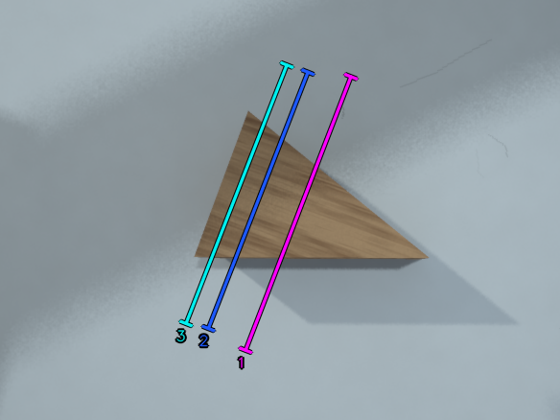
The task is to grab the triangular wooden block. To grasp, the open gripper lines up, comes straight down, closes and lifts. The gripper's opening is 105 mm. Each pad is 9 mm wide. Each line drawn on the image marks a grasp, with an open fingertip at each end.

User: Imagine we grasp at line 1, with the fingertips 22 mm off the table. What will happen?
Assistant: It's held firmly, and lifts cleanly.
